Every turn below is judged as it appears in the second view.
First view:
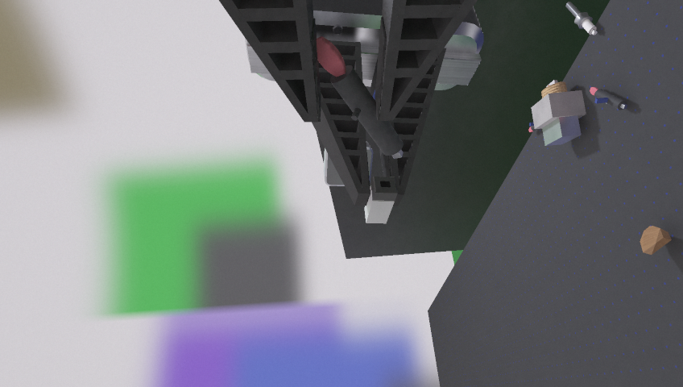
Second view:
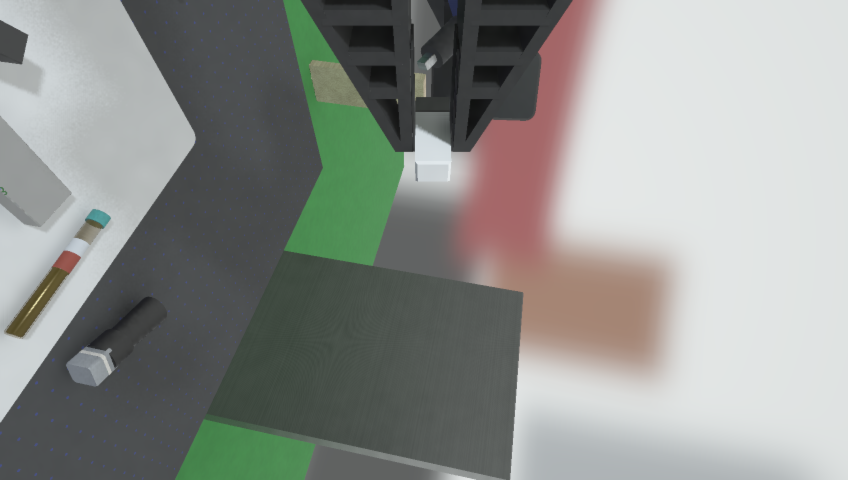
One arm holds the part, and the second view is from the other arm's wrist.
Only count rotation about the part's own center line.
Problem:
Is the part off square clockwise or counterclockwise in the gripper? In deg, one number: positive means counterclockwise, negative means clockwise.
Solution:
+23
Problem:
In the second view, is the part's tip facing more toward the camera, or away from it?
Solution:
toward
